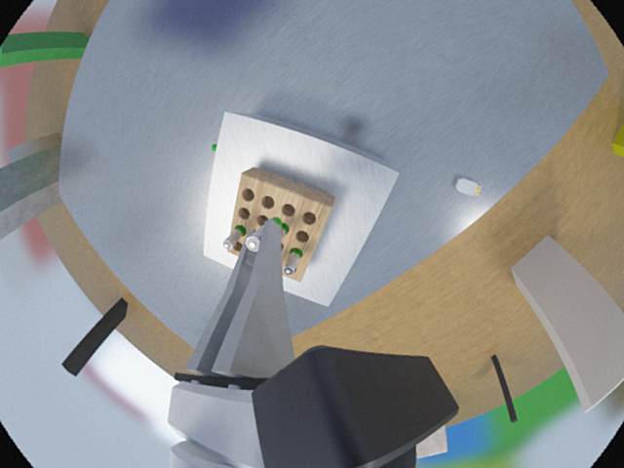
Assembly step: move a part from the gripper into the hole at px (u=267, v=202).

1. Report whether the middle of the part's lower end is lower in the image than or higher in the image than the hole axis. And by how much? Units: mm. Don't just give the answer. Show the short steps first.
Tip at [276, 222], hole at [267, 202]
Gap along the axis ≈ 36.4 mm
Pushed straight in, it lands at [288, 207]
Its miss has a component of 3.6 px toward the bottom of the picture
Scale that way ≈ 0.98 px/mm
Offset = 3.6 / 0.98 = 3.7 mm
Answer: 3.7 mm lower

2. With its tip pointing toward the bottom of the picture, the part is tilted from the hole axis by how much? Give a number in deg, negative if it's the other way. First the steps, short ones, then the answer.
Tip at [276, 222]
30 mm back along its center line: [261, 236]
If it were straight, that would be at [263, 240]
The difference has a component of 4.0 px toward the top of the picture
At about 1.28 px/mm, that's 4.0 / 1.28 = 3.1 mm
Its back end leans asin(3.1 / 30) = 6° that way, so its tip points toward the bottom of the picture
Answer: 6

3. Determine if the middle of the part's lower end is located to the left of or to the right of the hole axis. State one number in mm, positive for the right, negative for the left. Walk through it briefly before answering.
Tip at [276, 222], hole at [267, 202]
Gap along the axis ≈ 36.4 mm
Pushed straight in, it lands at [288, 207]
Its miss has a component of 20.5 px to the right
Scale that way ≈ 0.99 px/mm
Offset = 20.5 / 0.99 = 20.7 mm
Answer: 20.7
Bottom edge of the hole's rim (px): [268, 208]
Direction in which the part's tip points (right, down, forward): [0.20, -0.35, 0.91]
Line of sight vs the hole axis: 28°
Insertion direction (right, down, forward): [0.17, -0.45, 0.88]
